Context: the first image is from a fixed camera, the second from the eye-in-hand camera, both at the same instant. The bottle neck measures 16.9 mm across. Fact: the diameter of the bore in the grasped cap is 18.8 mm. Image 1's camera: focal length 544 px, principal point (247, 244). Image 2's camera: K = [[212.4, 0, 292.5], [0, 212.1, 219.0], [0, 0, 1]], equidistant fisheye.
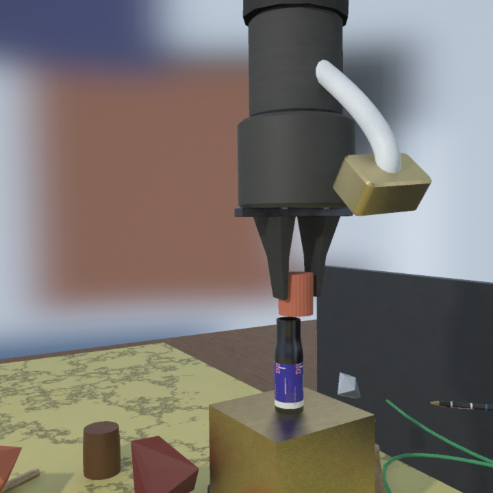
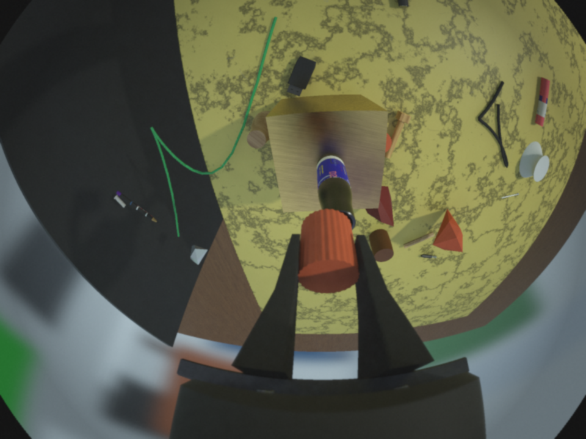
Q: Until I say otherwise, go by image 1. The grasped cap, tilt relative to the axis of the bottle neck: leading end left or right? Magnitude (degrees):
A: 0°
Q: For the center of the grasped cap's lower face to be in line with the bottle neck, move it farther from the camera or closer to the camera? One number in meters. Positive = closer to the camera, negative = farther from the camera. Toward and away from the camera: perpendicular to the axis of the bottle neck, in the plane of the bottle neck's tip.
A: 0.0041
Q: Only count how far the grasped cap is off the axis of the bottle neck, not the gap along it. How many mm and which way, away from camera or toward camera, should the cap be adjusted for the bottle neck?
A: 4.1 mm toward the camera.
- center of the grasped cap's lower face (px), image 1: (295, 313)
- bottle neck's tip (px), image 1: (288, 318)
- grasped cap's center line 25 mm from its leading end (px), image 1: (295, 278)
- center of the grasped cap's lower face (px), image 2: (326, 228)
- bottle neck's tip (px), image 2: (339, 224)
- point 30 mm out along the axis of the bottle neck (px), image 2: (344, 274)
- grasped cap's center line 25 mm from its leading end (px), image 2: (328, 270)
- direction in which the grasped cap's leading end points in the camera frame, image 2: [0.07, -0.65, 0.76]
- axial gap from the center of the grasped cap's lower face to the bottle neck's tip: 0.0027 m
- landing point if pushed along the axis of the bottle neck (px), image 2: (325, 225)
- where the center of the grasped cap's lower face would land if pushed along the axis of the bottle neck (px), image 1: (295, 317)
